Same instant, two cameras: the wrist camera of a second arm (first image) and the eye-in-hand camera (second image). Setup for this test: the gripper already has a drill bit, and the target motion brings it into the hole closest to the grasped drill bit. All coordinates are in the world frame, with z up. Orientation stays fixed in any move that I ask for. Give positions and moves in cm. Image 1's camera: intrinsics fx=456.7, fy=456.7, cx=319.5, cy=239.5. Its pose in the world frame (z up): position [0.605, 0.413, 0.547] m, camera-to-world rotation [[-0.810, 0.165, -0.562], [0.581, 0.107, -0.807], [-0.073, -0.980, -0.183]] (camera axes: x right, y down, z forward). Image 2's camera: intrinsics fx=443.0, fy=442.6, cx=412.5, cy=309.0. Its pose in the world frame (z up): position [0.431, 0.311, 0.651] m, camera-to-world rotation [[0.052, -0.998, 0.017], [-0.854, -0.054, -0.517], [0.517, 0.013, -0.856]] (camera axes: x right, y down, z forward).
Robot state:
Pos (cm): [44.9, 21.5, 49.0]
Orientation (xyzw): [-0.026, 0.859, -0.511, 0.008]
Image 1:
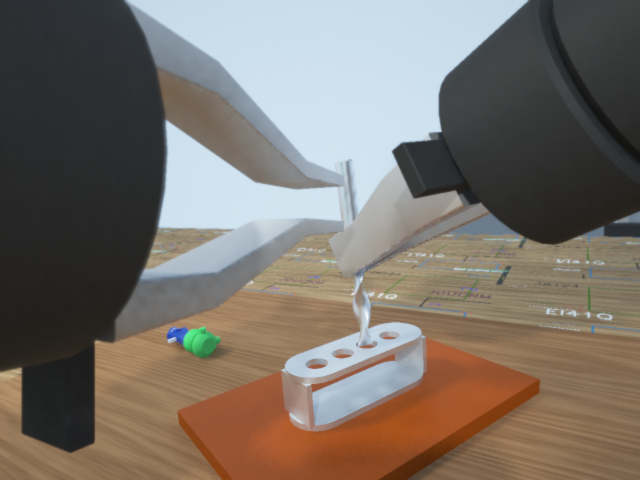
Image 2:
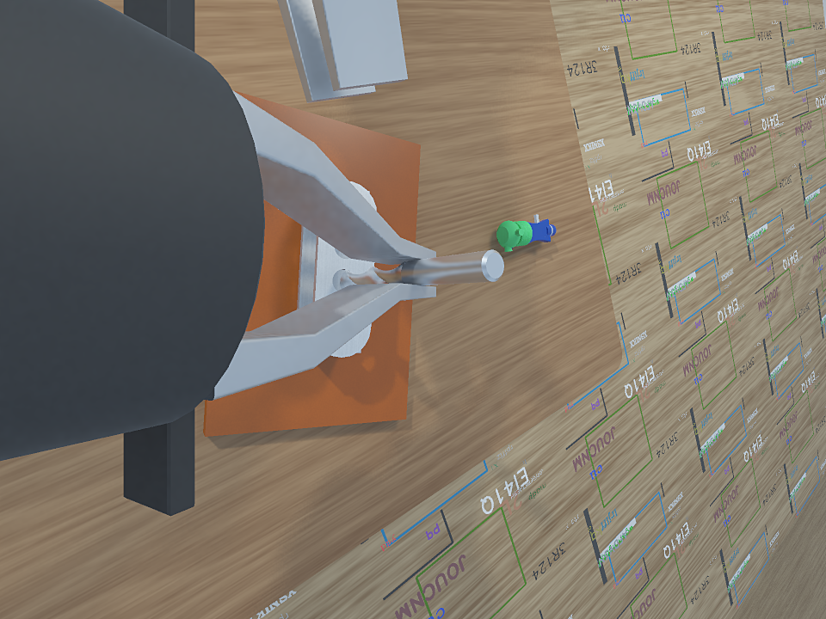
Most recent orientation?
[-0.026, 0.859, -0.511, 0.008]

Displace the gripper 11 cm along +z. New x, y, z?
[44.9, 21.5, 60.0]

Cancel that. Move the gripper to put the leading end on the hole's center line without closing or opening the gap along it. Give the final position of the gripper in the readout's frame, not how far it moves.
[44.8, 21.5, 49.0]
